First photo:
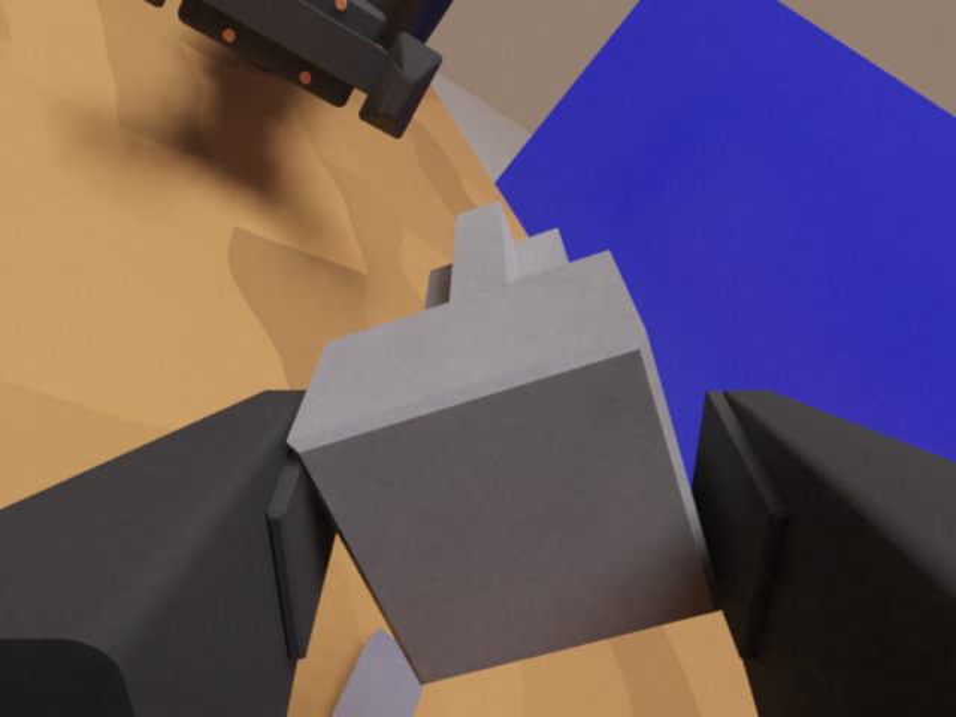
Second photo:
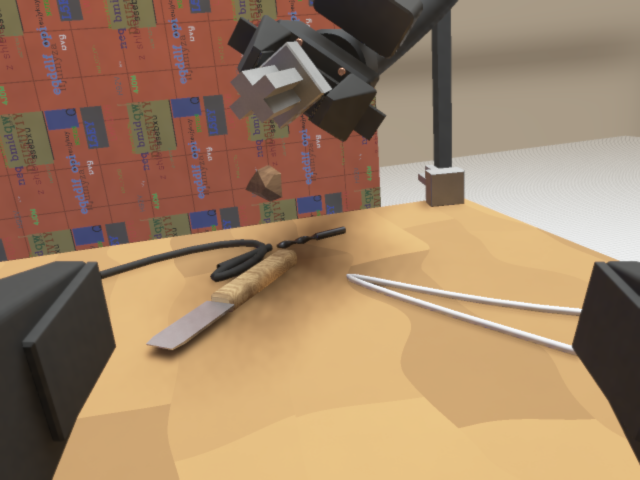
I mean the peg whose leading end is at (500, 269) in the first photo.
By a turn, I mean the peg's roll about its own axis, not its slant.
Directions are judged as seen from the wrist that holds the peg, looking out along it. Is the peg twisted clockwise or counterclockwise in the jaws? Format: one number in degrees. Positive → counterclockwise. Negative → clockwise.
+19
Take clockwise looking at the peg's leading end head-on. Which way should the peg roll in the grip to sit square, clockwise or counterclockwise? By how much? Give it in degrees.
19° counterclockwise
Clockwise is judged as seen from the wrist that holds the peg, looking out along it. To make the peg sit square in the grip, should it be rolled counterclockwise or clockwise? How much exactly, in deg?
19° clockwise
